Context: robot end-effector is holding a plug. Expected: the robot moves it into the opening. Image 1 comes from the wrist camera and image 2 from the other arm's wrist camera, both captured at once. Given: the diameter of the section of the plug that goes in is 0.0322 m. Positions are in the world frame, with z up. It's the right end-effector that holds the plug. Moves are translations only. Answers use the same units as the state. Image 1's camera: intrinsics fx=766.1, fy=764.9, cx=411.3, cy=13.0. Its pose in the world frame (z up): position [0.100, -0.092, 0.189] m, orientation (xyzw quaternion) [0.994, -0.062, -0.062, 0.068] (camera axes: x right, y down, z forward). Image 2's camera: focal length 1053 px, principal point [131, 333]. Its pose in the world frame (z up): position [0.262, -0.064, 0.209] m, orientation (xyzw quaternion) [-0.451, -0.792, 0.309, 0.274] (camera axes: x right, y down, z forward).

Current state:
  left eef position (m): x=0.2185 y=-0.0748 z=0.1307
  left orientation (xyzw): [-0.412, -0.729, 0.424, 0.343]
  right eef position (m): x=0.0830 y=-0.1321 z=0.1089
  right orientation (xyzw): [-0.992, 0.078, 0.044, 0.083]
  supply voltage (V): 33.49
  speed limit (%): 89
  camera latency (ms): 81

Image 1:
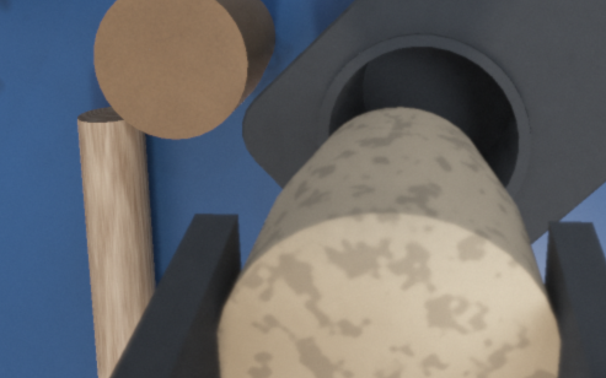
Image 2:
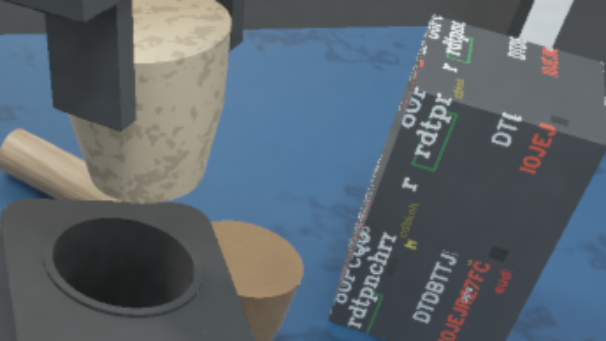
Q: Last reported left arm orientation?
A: [-0.412, -0.729, 0.424, 0.343]

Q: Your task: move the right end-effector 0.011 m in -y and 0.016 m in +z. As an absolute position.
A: x=0.0830 y=-0.1431 z=0.1249

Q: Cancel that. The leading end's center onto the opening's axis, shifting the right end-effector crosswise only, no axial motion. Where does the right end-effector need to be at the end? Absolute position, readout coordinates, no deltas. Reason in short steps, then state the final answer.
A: Now at x=0.0830 y=-0.1321 z=0.1089
Move by x=0.0005 y=-0.0011 z=0.0000
x: 0.0830 + 0.0005 = 0.0835
y: -0.1321 - 0.0011 = -0.1332
z: 0.1089 + 0.0000 = 0.1089
=> x=0.0835 y=-0.1332 z=0.1089
